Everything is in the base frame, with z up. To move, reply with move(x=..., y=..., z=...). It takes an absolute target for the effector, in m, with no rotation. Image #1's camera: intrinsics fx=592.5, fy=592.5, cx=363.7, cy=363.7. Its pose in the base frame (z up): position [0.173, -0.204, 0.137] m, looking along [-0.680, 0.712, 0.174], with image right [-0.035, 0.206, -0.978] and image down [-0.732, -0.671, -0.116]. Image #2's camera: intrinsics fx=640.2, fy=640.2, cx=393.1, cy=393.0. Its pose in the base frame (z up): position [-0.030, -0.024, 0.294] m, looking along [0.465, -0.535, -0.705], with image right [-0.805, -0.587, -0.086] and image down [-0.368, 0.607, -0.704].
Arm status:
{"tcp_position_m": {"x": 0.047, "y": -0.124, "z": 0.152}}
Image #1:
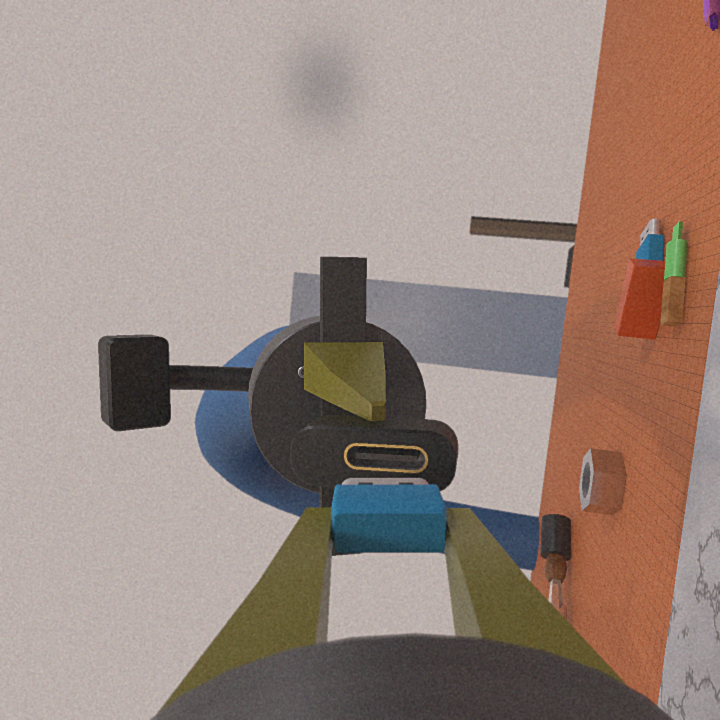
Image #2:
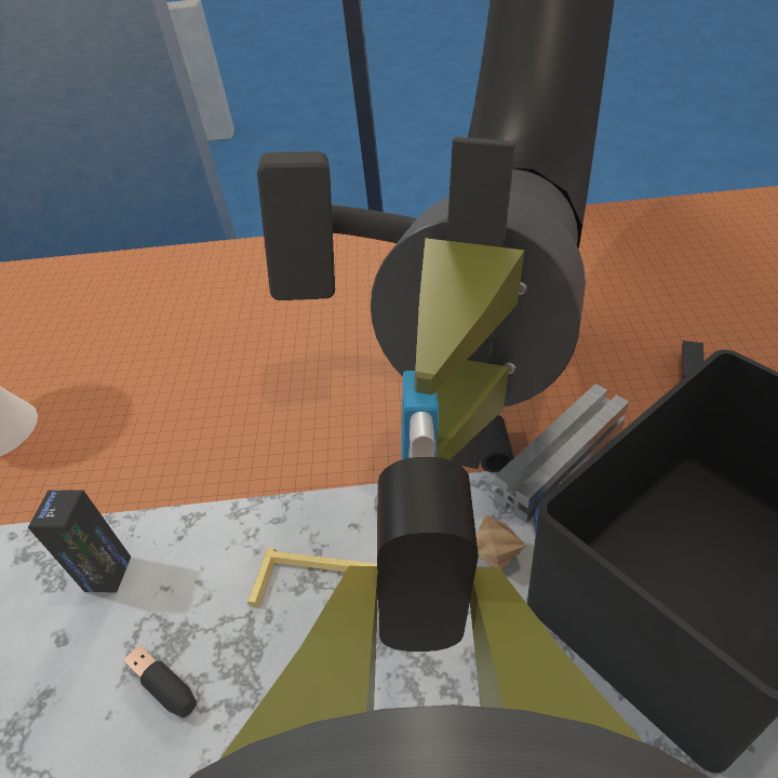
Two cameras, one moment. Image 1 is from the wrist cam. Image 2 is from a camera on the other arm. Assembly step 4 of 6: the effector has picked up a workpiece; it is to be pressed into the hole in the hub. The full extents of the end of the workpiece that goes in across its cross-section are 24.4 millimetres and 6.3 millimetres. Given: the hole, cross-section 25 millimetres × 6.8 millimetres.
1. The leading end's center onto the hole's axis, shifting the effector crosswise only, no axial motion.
move(x=0.049, y=-0.123, z=0.156)
